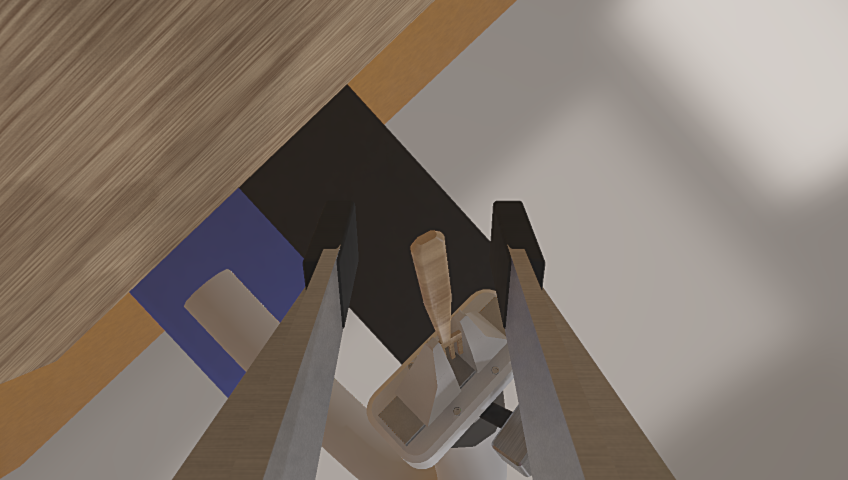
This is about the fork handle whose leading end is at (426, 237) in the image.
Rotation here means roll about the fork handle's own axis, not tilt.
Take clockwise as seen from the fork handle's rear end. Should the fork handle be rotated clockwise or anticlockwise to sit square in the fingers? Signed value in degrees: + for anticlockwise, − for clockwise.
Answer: -16
